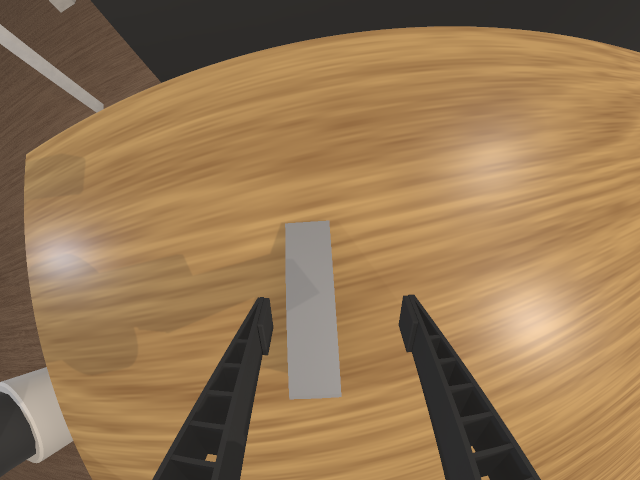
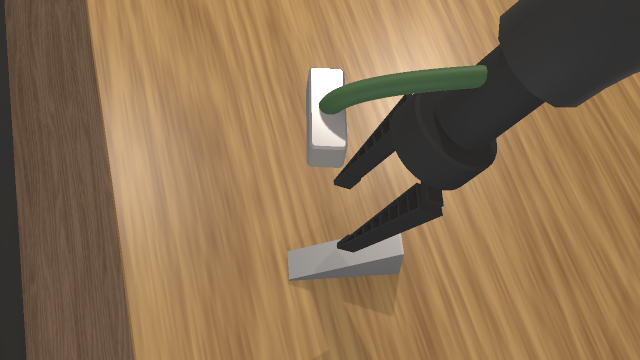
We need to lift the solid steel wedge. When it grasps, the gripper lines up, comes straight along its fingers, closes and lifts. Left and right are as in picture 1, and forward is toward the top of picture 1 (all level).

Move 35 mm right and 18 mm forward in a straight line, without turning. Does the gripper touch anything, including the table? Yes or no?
No
